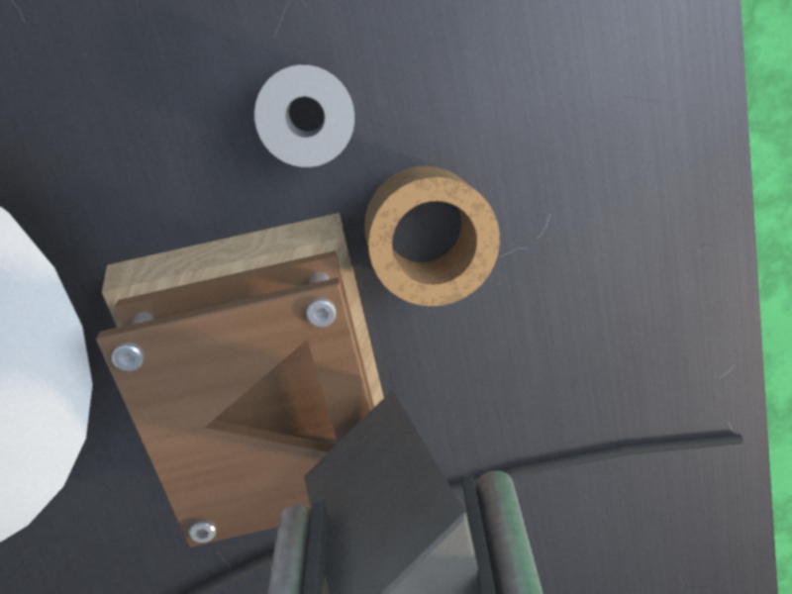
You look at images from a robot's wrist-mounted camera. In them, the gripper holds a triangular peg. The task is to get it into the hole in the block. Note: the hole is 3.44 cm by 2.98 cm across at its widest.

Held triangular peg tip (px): [371, 452]
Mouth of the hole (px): [284, 409]
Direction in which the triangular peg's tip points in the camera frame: [-0.23, -0.26, 0.94]
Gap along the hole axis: 6.6 mm
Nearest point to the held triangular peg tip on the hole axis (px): [284, 425]
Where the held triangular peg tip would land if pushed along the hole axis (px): [369, 436]
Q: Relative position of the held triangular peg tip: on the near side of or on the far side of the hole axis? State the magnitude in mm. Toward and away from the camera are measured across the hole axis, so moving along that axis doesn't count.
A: Far side, 9.9 mm
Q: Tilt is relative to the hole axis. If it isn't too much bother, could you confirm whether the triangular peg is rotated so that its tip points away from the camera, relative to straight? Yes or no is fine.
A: Yes
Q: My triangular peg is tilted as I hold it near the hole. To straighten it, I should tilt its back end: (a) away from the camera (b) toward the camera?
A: a
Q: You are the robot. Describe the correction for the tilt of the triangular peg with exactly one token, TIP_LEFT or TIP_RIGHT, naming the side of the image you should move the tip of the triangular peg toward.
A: TIP_RIGHT
